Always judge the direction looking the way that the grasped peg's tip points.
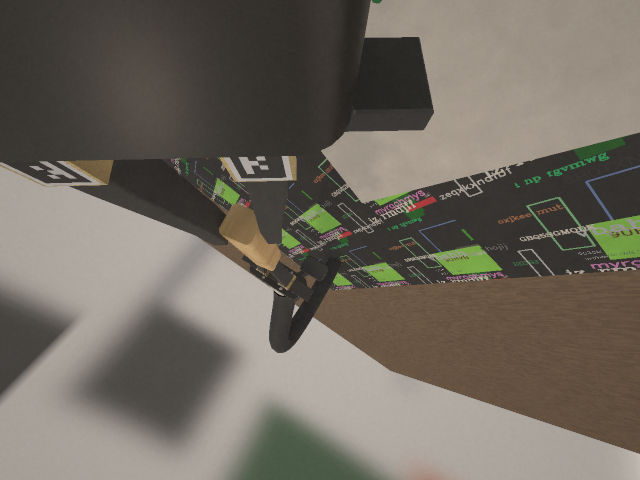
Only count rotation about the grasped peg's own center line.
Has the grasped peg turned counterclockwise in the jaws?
No
